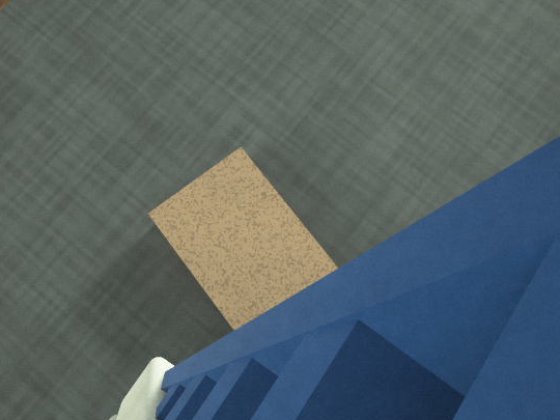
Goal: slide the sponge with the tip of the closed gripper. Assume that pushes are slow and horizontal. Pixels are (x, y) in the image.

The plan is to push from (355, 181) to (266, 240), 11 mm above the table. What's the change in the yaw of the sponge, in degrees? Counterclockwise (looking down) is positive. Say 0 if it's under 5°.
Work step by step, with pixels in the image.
In the image, it goes mostly left.
The center of mass is at (248, 253).
The push's line passes through the center of mass.
Pushing left, through the center of mass, slides it with almost no turn.
Answer: 0
